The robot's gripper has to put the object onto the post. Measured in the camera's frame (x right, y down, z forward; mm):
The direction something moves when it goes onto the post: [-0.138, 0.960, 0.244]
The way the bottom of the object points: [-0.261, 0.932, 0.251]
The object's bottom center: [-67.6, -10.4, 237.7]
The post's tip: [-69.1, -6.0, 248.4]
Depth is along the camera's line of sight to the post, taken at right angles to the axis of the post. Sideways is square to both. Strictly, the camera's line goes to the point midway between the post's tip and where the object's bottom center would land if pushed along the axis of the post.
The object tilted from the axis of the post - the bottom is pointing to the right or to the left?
left
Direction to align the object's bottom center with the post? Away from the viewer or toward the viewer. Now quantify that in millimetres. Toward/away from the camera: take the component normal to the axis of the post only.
away, 9.2 mm
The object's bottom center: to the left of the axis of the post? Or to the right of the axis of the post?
left
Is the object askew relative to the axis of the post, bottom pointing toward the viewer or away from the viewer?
away
